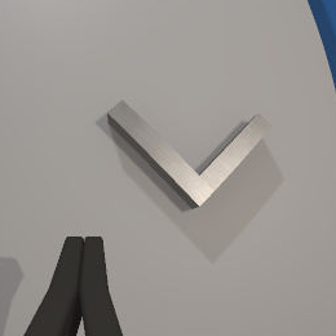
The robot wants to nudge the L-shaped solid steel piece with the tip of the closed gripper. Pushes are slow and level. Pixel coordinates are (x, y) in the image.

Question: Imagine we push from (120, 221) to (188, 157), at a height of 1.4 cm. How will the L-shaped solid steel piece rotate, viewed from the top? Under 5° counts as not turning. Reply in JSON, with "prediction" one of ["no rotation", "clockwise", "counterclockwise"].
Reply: {"prediction": "no rotation"}
